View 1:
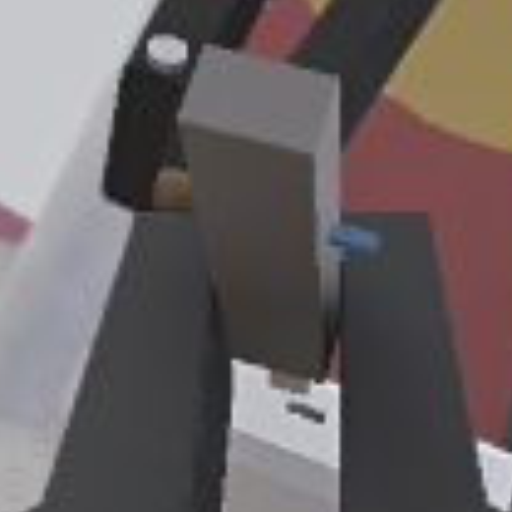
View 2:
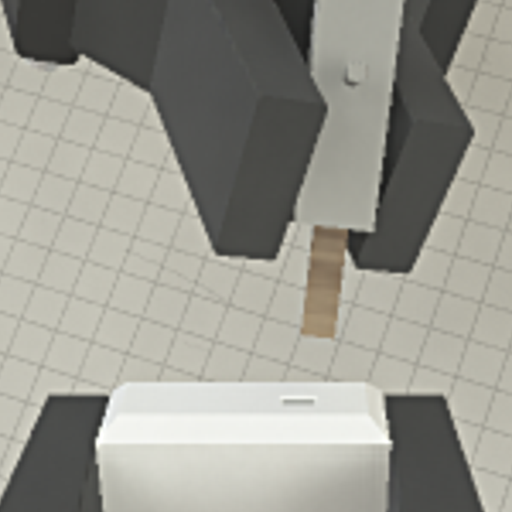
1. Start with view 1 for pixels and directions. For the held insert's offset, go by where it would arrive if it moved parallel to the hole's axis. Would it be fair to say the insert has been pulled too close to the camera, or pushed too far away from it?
pulled
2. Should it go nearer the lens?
No
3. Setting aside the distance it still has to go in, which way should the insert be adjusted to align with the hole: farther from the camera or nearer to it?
Farther
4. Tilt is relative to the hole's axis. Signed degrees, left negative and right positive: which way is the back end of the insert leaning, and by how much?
-7°
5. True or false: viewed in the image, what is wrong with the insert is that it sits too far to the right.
False
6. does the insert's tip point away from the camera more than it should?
yes
